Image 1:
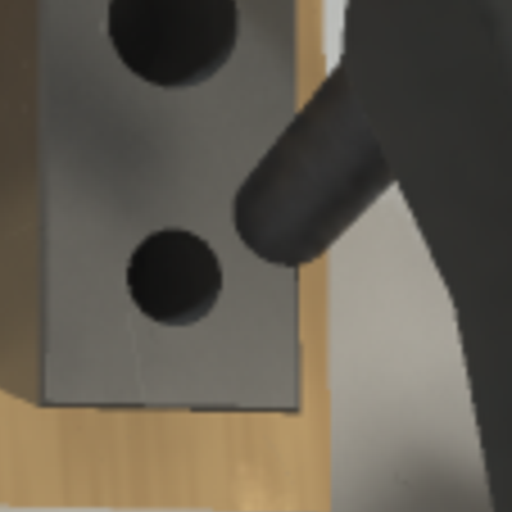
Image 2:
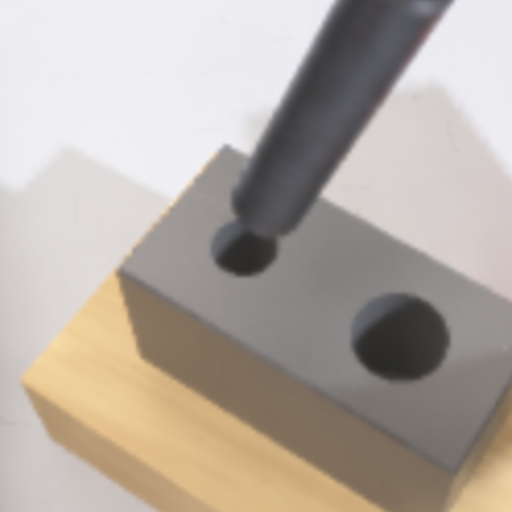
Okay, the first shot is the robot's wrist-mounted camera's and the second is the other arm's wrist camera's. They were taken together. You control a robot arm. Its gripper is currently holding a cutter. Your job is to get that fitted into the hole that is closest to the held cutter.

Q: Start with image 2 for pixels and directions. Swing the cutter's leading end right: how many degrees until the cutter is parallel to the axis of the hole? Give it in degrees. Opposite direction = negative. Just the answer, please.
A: +17
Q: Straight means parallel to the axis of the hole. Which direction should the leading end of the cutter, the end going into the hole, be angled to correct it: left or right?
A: right
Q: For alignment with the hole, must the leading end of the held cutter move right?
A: No
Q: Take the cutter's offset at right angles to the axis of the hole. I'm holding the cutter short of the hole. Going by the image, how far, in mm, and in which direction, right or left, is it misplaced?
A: 2.9 mm, right
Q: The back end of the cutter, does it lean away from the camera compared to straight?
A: No
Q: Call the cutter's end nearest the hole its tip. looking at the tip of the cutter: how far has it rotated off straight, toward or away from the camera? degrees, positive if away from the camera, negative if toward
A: +6°
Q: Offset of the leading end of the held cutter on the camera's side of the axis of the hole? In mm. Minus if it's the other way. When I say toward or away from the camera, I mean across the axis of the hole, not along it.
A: +6.4
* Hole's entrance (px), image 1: (174, 277)
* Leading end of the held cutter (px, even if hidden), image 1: (281, 219)
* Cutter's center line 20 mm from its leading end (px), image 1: (341, 151)
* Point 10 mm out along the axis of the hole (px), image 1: (209, 284)
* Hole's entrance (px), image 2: (244, 247)
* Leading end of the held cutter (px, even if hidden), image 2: (265, 206)
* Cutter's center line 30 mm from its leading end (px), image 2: (355, 60)
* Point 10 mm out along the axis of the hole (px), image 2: (241, 206)
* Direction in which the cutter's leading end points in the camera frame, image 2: [-0.31, 0.40, 0.86]
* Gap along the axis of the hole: 19.4 mm
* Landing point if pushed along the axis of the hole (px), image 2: (269, 288)
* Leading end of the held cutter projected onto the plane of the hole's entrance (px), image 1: (208, 211)
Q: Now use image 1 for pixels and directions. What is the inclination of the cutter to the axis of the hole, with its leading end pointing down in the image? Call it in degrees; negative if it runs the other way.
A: +16
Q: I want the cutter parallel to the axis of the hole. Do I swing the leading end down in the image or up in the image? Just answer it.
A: Up
